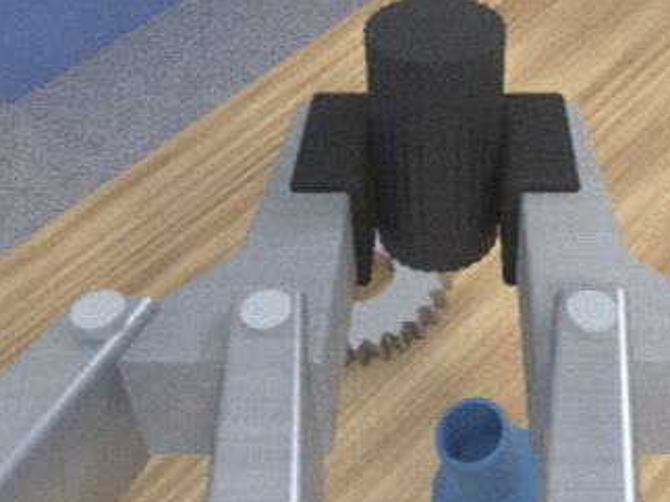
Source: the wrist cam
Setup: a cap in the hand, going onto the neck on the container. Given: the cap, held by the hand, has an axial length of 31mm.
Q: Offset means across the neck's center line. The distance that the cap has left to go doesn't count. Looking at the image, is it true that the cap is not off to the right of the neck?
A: No
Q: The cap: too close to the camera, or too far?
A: Too far
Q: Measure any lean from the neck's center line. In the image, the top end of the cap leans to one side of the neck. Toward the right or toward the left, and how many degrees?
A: Toward the right, 15°
